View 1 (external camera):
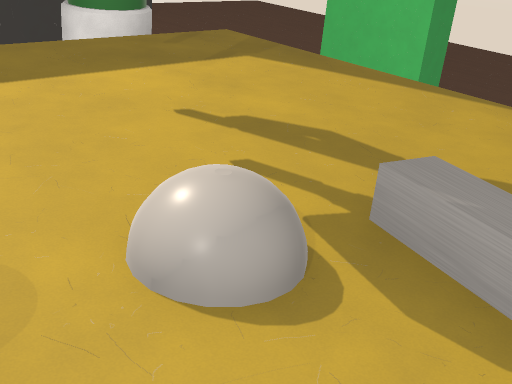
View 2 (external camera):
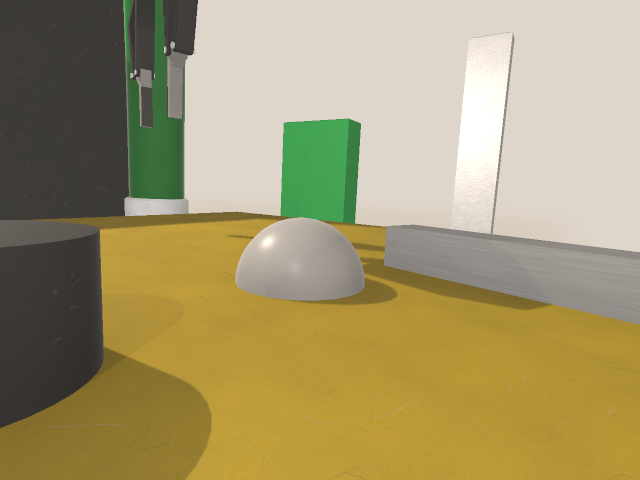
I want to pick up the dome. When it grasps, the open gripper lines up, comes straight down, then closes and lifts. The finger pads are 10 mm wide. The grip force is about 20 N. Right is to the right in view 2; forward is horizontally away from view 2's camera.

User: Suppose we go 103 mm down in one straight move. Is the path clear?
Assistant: No.
